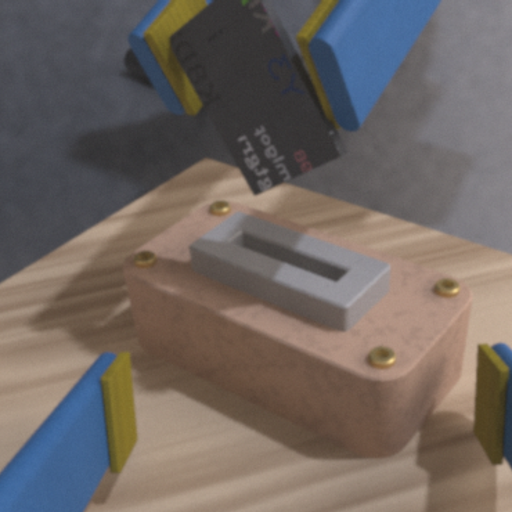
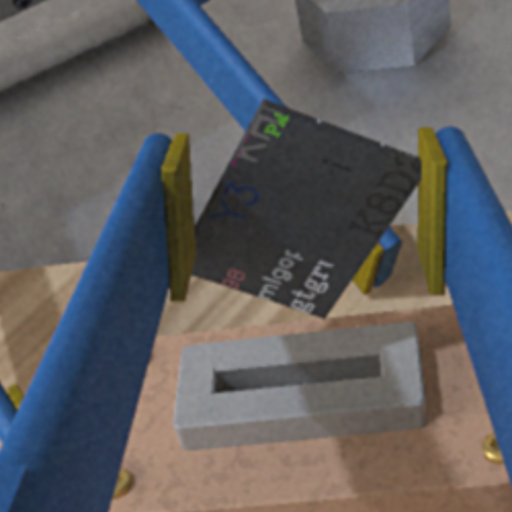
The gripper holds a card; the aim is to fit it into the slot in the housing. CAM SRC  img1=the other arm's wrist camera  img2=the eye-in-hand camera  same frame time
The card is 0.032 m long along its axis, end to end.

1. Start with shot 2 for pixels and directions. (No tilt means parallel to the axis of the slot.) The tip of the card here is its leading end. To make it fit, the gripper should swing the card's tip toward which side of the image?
Right

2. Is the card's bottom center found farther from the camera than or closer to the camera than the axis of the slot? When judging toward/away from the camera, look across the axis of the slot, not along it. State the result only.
farther

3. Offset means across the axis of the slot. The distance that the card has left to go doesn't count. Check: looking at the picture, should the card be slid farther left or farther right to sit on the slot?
Farther right

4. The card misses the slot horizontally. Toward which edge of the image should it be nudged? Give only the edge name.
right

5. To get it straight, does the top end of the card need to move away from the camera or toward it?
Away

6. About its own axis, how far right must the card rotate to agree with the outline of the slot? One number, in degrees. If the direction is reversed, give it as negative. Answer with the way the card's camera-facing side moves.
0
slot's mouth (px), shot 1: [287, 254]
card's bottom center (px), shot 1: [298, 175]
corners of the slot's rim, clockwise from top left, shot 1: [228, 240], [242, 230], [348, 269], [336, 280]
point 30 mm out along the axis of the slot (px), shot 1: [279, 109]
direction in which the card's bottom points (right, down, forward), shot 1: [0.49, 0.82, 0.30]
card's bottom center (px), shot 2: [251, 290]
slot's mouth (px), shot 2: [296, 372]
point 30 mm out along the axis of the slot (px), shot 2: [261, 232]
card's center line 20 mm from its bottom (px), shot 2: [308, 197]
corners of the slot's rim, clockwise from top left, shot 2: [215, 369], [379, 352], [381, 374], [214, 391]
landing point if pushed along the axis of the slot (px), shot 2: [273, 372]
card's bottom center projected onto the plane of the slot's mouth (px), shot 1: [301, 260]

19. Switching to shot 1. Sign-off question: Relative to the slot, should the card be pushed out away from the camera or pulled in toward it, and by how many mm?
Out away from the camera, 2.5 mm

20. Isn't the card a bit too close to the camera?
Yes
